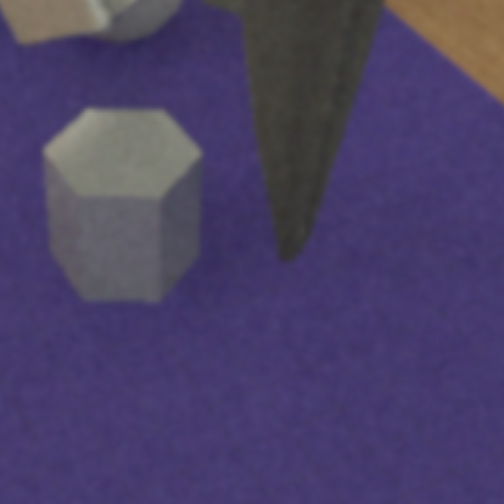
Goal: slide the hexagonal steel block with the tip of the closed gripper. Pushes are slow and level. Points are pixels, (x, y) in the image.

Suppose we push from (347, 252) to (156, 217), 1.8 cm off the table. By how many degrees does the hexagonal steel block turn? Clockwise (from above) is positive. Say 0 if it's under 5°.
0
